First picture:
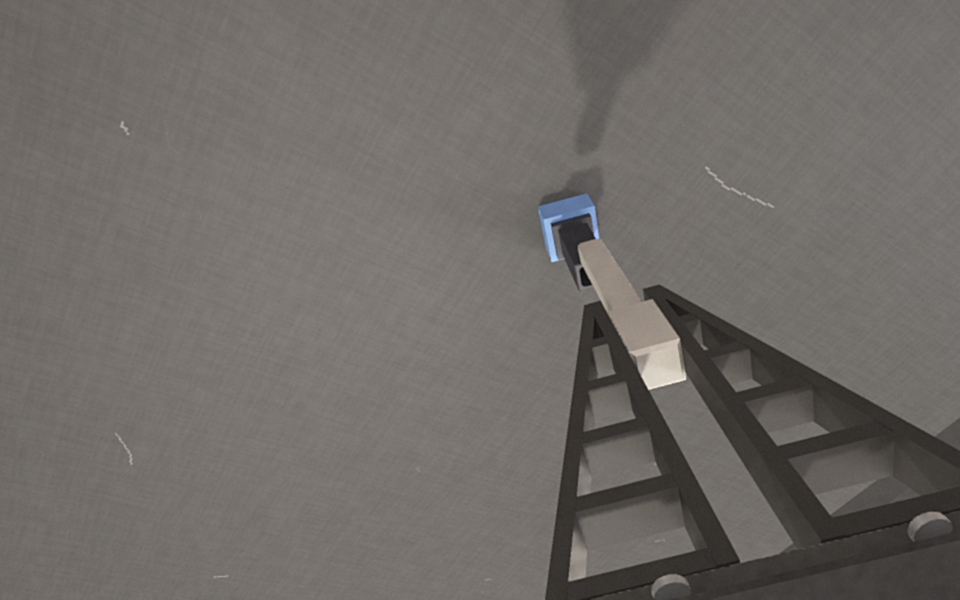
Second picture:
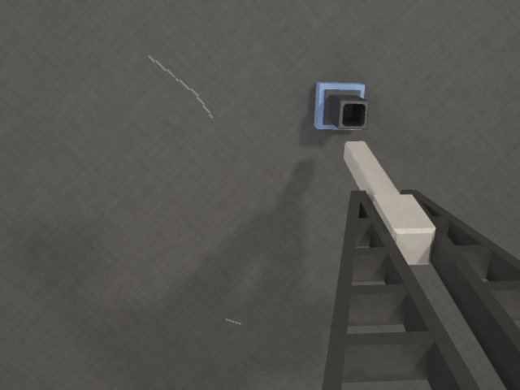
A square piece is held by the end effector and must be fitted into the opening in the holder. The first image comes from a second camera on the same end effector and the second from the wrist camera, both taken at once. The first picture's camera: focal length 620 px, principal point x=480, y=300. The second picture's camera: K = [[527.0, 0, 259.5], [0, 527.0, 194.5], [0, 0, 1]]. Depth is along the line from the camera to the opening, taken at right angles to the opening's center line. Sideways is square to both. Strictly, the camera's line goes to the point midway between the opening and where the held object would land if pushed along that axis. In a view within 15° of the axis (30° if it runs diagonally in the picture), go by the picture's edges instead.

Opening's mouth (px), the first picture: x=592, y=274
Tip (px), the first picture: x=591, y=252
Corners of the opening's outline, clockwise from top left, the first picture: x=578, y=267, x=603, y=261, x=606, y=281, x=581, y=287
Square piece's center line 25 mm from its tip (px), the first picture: x=609, y=283
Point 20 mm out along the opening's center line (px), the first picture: x=609, y=308
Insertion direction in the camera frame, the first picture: [-0.13, -0.58, 0.80]
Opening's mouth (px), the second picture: x=353, y=115
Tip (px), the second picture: x=354, y=151
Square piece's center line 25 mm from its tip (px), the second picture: x=370, y=177
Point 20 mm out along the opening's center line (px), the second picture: x=365, y=122
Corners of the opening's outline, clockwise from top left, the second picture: x=343, y=103, x=366, y=104, x=364, y=126, x=341, y=126
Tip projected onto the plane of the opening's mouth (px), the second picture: x=351, y=148
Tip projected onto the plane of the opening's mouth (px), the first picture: x=587, y=243
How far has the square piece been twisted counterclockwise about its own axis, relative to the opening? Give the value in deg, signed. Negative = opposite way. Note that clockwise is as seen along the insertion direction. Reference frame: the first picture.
2
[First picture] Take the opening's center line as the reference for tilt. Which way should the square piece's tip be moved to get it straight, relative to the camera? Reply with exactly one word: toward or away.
toward
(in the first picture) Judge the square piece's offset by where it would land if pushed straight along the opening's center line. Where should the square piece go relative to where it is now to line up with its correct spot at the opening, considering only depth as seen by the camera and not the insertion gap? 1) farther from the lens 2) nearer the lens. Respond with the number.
1
